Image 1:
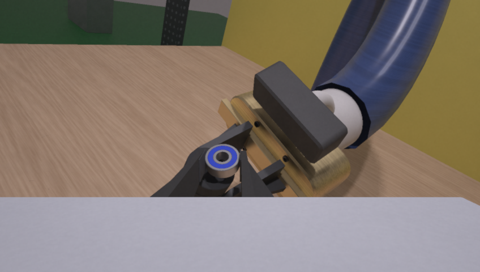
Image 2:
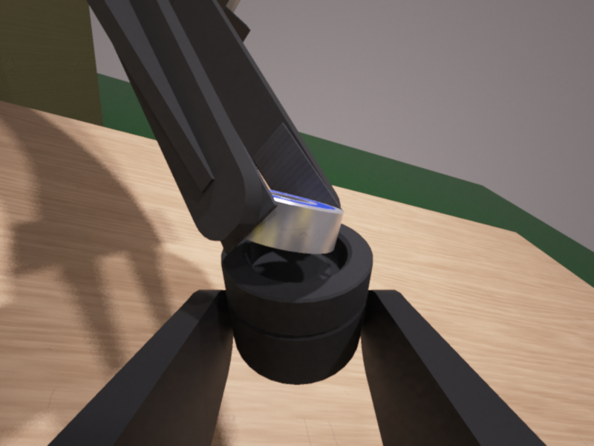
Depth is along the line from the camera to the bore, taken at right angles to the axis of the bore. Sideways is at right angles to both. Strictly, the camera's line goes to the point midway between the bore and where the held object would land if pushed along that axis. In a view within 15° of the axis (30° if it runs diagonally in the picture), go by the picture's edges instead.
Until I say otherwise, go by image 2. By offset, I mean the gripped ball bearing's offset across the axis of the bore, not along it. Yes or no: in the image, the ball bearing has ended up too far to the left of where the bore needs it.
Yes
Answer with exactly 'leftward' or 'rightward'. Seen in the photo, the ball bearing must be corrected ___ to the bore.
rightward
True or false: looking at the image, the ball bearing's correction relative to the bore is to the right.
True
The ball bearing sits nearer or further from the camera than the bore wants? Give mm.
Nearer, 4 mm.
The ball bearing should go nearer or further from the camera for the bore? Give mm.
Further, 4 mm.
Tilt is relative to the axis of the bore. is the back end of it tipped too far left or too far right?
right
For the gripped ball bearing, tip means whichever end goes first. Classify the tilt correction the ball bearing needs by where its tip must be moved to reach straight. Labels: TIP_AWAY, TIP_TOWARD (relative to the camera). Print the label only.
TIP_AWAY
